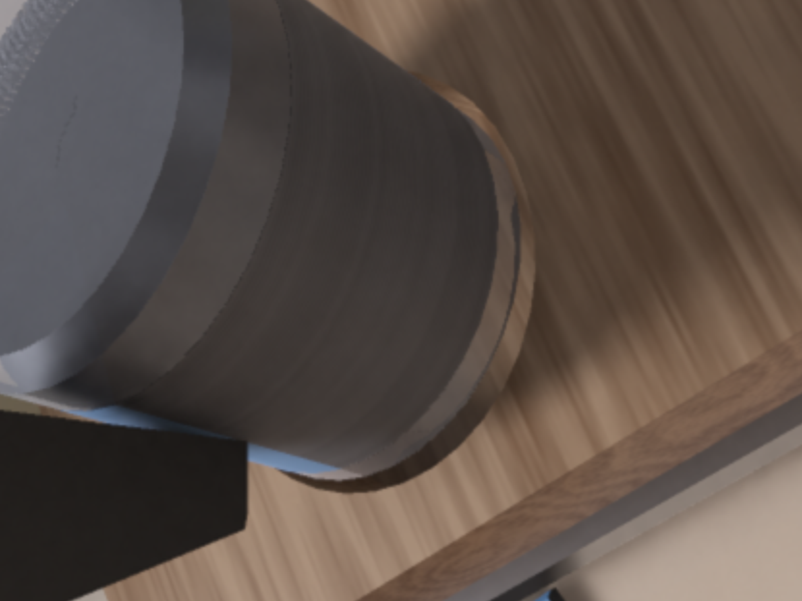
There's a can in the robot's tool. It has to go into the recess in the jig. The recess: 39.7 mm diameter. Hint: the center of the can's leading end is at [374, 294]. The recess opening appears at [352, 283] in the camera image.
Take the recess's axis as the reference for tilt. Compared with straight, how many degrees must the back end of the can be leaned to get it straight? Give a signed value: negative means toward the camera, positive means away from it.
-7.0°
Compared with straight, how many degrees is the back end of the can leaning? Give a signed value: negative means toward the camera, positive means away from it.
+7.0°
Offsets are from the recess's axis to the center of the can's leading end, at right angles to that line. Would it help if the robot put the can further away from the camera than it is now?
Yes
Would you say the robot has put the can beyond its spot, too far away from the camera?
No
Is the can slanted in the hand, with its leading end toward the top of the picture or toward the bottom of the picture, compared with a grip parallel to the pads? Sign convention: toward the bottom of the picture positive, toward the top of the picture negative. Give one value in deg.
8.0
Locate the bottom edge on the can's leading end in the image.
[320, 455]
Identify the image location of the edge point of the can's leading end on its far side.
[266, 268]
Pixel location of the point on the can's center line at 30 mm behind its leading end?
[93, 162]
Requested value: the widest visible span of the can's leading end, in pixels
344 px
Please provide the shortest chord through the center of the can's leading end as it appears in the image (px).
241 px
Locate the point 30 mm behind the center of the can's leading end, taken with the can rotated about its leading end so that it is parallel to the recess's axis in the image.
[110, 224]
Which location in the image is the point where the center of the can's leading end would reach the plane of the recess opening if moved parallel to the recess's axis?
[393, 299]
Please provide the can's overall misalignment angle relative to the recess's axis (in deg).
10.1 degrees
